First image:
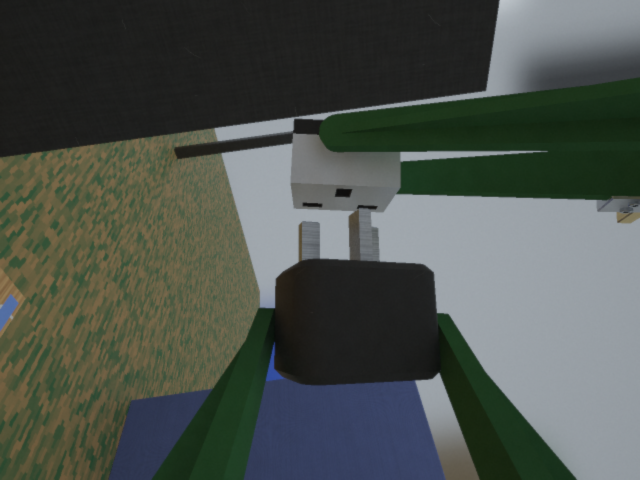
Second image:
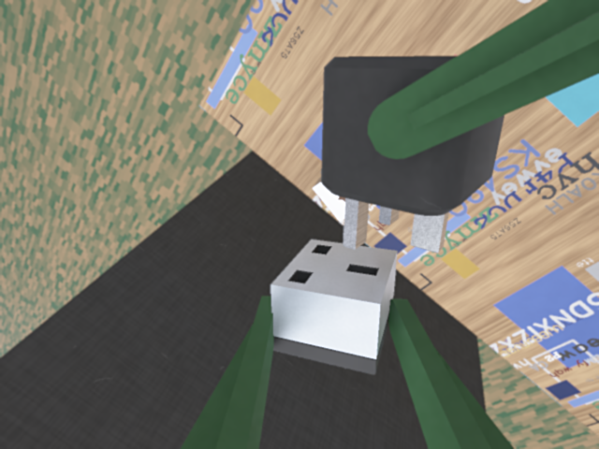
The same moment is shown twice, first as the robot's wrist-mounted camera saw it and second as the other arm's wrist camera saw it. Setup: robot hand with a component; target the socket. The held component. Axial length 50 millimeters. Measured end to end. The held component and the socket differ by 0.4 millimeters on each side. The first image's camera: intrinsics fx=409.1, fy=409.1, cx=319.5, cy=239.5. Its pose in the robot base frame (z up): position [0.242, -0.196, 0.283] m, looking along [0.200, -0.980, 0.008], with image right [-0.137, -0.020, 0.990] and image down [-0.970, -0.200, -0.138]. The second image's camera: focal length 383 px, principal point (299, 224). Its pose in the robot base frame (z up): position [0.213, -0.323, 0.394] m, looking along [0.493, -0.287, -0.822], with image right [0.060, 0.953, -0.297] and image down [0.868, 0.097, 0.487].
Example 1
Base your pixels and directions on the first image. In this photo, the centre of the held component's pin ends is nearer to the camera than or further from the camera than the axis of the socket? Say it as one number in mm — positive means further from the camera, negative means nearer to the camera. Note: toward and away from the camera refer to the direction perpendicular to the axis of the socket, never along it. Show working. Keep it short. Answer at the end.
The first image: tip at (349, 217), socket at (341, 199)
The second image: tip at (401, 240), socket at (339, 266)
Let g be the gap along the axis, d the offset away from the first image's camera, and s the offset to the right in the first image
s ≈ 3.0 mm
In the first image it looks 6.0 mm out along the axis: 0.96 g + 0.3 d = 6.0
In the second image it looks 17.9 mm across the axis (right is positive): -0.99 d - 0.16 s = 17.9
Solving: g = 12.1 mm, d = -18.6 mm
Answer: -18.6
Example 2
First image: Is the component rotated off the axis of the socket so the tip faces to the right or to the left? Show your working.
Tip at (349, 217)
30 mm back along its center line: (352, 310)
If it were straight, that would be at (347, 310)
The difference has a component of 4.8 px to the right
At about 3.21 px/mm, that's 4.8 / 3.21 = 1.5 mm
Its rear end leans asin(1.5 / 30) = 3° that way, so its tip points to the left
Answer: Left
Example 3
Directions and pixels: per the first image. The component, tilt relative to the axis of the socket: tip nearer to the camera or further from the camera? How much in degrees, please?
1° further
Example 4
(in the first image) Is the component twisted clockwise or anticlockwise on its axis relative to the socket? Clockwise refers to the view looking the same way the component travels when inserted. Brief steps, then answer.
Across its tip, its midline runs from (308, 214) to (388, 221)
Matched to the socket, that would run from (306, 218) to (392, 217)
So it's rolled about 17° clockwise
Answer: Clockwise
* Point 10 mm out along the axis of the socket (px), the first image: (340, 224)
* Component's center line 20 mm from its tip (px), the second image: (409, 174)
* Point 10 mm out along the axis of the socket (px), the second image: (340, 237)
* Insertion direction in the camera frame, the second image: [0.01, 0.94, 0.34]
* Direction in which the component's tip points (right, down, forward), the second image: [0.00, 0.92, 0.39]
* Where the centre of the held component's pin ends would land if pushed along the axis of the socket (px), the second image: (398, 277)
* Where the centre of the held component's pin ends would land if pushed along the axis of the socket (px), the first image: (350, 182)
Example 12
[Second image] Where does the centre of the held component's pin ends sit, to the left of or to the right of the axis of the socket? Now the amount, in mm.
18.3 mm right
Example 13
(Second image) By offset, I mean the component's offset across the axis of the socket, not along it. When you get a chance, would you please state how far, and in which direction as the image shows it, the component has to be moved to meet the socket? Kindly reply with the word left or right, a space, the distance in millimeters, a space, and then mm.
left 18.3 mm
